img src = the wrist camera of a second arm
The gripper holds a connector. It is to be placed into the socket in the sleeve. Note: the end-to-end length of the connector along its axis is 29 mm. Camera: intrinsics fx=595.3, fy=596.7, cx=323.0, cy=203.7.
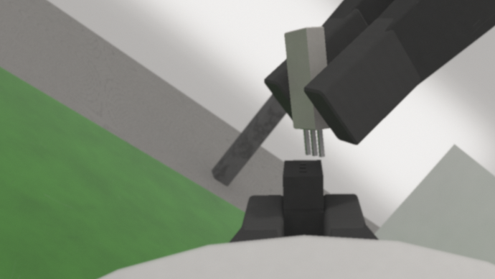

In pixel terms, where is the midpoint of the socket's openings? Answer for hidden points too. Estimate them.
(302, 167)

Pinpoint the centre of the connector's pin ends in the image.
(315, 155)

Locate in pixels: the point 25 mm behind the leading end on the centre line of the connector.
(305, 49)

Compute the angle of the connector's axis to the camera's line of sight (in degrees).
83°

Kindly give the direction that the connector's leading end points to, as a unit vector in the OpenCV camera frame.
[0.09, 0.97, 0.21]

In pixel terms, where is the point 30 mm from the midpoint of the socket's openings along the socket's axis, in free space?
(300, 36)

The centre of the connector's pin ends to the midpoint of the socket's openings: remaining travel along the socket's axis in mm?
2.0 mm

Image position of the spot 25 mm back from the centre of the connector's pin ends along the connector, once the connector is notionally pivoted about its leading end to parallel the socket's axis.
(313, 48)

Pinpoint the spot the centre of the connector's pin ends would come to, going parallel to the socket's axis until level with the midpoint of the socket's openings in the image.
(315, 164)

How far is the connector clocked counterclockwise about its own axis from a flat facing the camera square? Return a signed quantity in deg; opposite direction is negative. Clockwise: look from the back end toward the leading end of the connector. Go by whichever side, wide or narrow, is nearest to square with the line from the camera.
28

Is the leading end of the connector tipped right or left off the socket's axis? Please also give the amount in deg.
right, 5°

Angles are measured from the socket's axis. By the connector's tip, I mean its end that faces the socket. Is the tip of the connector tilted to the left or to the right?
The tip is tilted to the right.

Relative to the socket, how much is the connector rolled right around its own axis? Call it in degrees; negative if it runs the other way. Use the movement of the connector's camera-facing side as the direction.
27

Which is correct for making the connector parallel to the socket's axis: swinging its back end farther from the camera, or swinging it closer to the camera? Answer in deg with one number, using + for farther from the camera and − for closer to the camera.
-5

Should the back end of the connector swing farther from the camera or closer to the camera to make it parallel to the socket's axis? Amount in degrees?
closer, 5°
